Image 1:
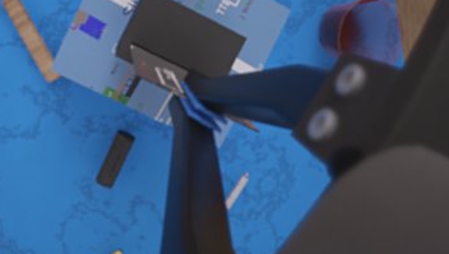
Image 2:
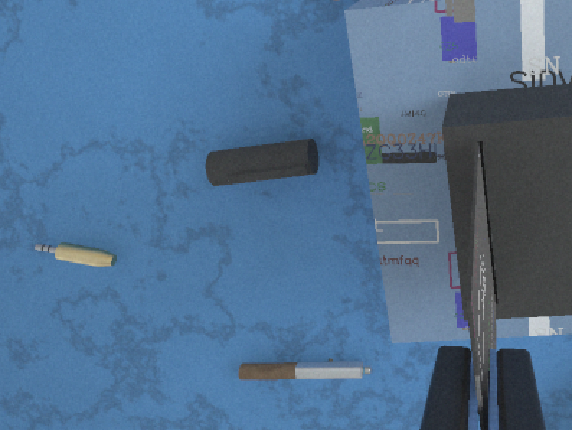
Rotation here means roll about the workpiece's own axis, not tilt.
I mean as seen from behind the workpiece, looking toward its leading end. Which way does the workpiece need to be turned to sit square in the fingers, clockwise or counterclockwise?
clockwise

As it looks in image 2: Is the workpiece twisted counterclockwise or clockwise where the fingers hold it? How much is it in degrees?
counterclockwise, 6°

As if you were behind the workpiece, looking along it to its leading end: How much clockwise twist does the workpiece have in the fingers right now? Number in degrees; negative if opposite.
-6
